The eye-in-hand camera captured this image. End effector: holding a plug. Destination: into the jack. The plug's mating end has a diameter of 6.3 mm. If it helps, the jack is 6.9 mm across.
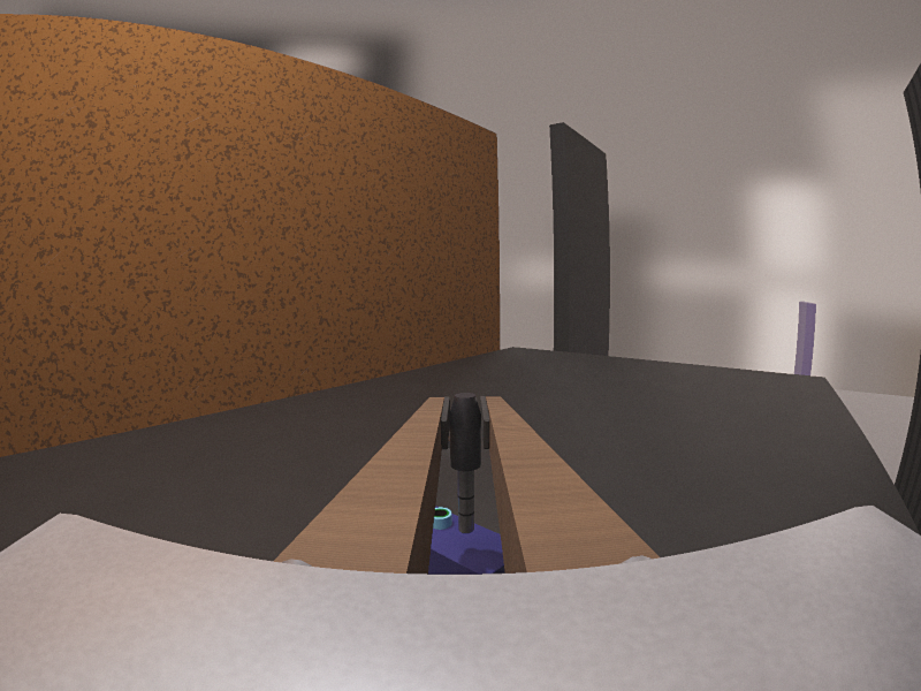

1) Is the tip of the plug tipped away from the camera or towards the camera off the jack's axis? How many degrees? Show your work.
Tip at (466, 531)
50 mm back along its center line: (465, 415)
If it were straight, that would be at (465, 415)
The difference has a component of 0.0 px away from the camera
At about 0.83 px/mm, that's 0.0 / 0.83 = 0.0 mm
Its top leans asin(0.0 / 50) = 0° that way
Answer: 0°
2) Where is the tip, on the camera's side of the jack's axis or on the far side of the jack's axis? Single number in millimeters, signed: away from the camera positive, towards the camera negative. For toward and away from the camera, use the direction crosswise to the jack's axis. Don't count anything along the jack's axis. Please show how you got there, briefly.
Tip at (466, 531), jack at (439, 513)
Gap along the axis ≈ 4.1 mm
Pushed straight in, it lands at (466, 539)
Its miss has a component of 26.7 px towards the camera
Scale that way ≈ 1.2 px/mm
Offset = 26.7 / 1.2 = 22.2 mm
Answer: -22.2
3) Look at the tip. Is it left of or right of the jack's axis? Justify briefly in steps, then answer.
Tip at (466, 531), jack at (439, 513)
Gap along the axis ≈ 4.1 mm
Pushed straight in, it lands at (466, 539)
Its miss has a component of 25.7 px right
Scale that way ≈ 2.33 px/mm
Offset = 25.7 / 2.33 = 11.0 mm
Answer: Right
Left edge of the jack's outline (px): (432, 513)
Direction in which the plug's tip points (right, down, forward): [0.01, 0.99, 0.14]
